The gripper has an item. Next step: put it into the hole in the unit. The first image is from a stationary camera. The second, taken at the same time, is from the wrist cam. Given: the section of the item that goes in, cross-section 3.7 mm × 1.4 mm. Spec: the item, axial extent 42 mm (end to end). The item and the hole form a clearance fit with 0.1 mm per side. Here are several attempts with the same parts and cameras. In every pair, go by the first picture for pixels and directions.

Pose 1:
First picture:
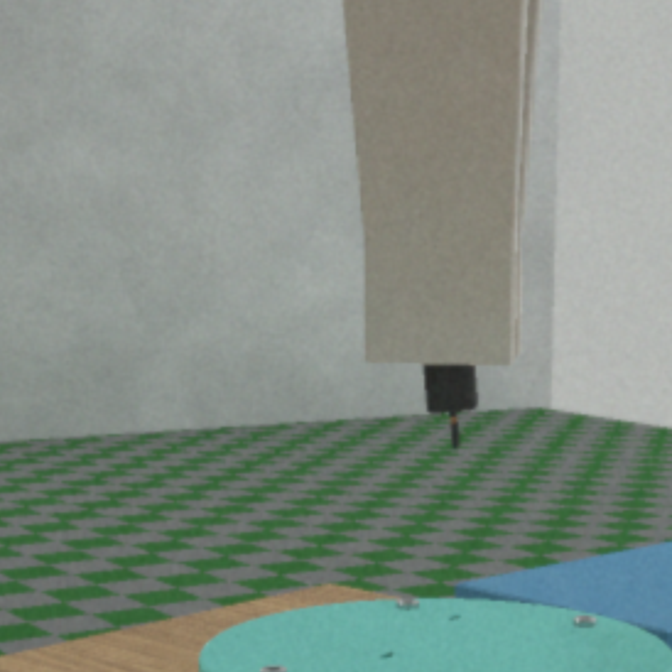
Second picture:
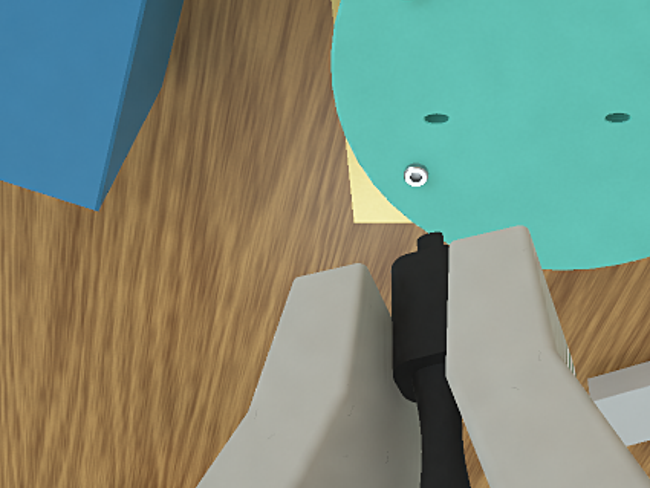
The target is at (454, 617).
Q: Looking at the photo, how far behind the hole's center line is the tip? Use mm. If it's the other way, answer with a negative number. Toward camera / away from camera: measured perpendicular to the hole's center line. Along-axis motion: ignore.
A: 0.0
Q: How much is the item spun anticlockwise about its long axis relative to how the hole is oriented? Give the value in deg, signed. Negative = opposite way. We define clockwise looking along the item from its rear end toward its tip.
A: 17
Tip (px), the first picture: (456, 446)

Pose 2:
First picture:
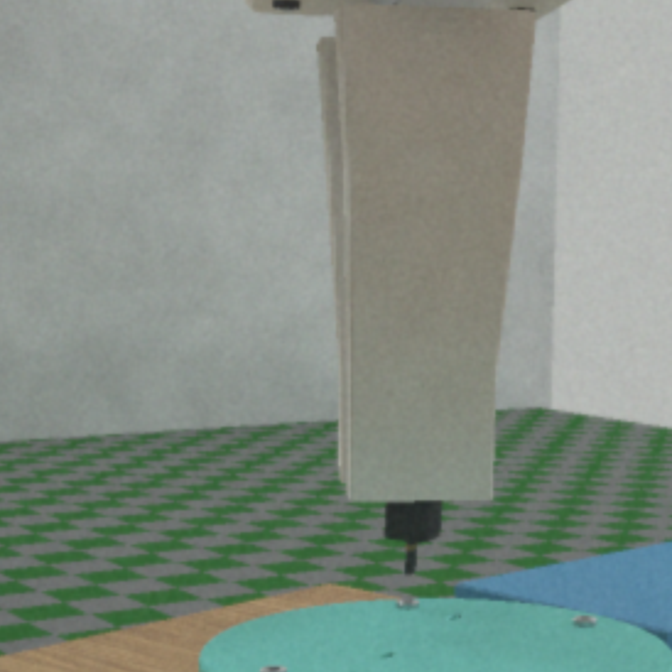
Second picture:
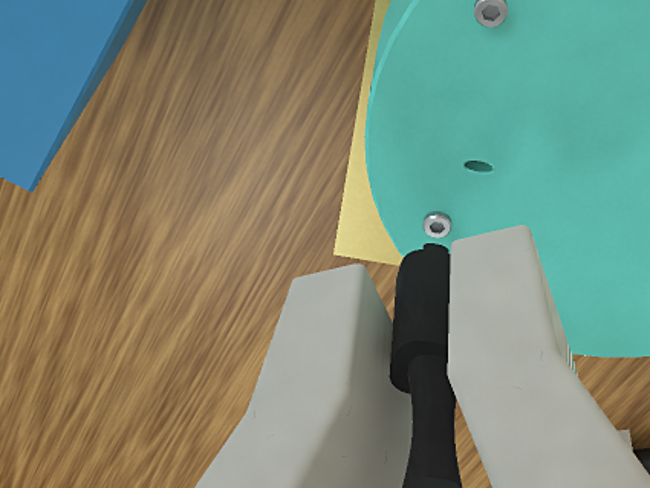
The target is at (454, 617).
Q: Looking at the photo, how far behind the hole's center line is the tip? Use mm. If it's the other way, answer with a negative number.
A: 7.2
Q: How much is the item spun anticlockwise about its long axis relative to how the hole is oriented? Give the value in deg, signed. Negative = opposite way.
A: -2
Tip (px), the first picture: (410, 573)
